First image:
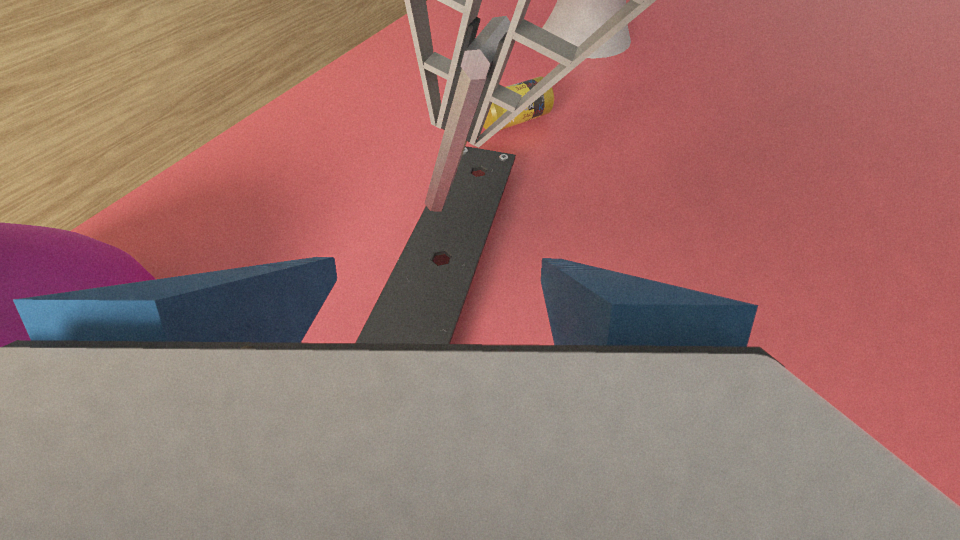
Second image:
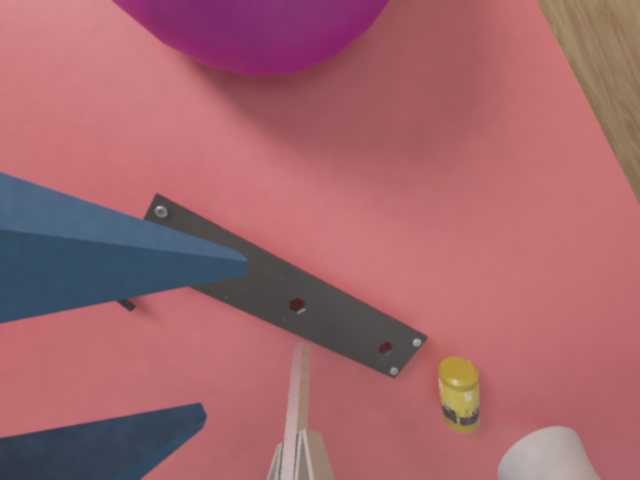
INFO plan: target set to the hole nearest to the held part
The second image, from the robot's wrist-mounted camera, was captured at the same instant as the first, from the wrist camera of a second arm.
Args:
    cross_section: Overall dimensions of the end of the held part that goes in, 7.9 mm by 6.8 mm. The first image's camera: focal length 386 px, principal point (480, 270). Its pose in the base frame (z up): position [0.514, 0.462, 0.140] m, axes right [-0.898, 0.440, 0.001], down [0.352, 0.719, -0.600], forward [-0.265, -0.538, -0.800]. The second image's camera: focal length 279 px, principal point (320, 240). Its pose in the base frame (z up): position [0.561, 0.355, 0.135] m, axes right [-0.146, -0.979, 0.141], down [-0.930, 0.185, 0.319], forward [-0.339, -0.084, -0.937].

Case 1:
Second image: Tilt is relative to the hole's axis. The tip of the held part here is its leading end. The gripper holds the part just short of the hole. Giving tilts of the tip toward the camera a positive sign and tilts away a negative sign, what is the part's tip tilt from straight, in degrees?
+15°
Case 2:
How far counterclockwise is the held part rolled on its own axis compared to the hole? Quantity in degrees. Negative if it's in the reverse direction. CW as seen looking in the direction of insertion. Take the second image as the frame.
-3
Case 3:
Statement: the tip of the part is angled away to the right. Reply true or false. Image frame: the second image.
true
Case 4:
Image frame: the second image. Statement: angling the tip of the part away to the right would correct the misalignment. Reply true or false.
false
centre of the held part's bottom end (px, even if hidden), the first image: (434, 205)
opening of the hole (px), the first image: (441, 257)
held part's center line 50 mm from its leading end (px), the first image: (473, 80)
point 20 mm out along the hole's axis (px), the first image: (437, 225)
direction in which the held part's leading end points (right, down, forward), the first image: [-0.30, 0.53, 0.80]
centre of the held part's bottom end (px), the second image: (302, 346)
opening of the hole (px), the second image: (297, 305)
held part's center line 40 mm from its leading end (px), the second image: (293, 466)
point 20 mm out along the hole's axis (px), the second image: (300, 330)
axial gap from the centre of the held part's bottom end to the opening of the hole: 31 mm
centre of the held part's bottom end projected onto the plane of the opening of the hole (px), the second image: (297, 305)
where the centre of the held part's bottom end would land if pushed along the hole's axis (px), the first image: (441, 257)
